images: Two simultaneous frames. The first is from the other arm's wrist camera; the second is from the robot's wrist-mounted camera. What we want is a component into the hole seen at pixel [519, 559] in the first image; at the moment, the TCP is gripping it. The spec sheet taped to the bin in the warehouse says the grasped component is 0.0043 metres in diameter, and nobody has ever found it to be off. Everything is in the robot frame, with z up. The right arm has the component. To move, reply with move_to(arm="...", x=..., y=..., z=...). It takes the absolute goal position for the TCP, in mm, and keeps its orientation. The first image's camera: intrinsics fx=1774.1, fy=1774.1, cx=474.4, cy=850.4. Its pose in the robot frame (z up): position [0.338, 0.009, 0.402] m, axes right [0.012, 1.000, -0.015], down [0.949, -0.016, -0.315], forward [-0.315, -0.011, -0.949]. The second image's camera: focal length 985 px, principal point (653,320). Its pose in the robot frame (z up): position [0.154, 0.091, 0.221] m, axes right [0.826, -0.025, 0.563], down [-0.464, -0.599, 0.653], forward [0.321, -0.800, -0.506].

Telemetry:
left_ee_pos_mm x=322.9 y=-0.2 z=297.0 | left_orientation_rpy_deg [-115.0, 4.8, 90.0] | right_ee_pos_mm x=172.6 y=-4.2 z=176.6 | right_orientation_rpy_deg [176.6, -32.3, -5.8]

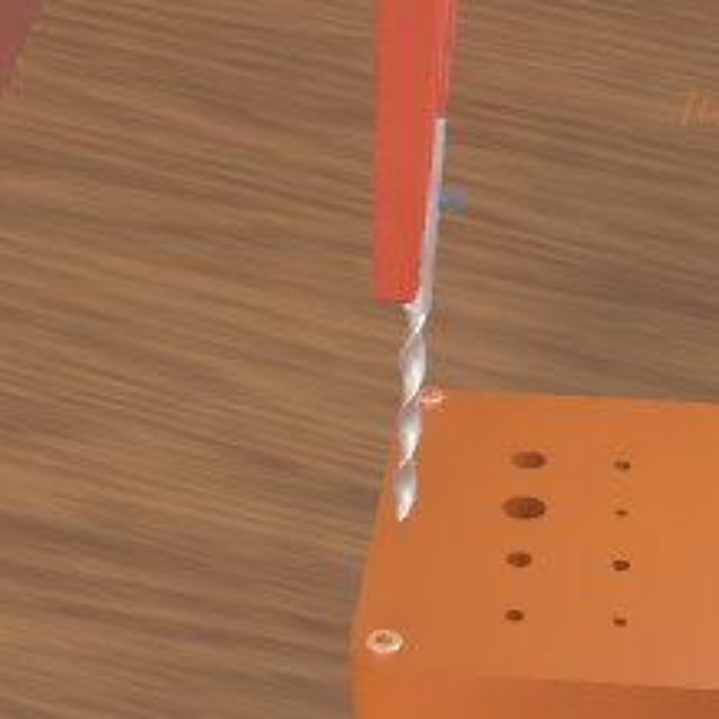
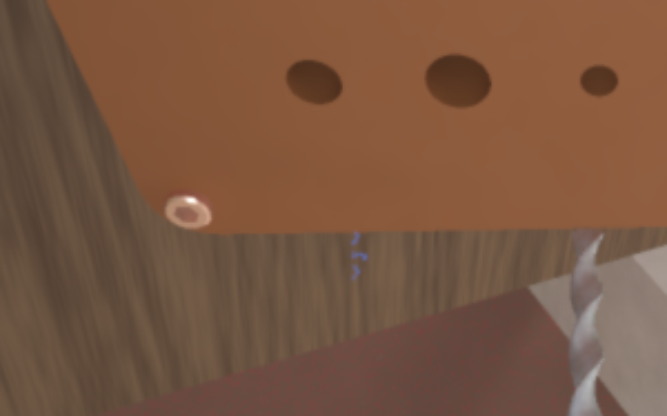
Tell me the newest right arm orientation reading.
[176.6, -32.3, -5.8]
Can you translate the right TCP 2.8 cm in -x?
move_to(arm="right", x=144.6, y=-4.2, z=176.6)
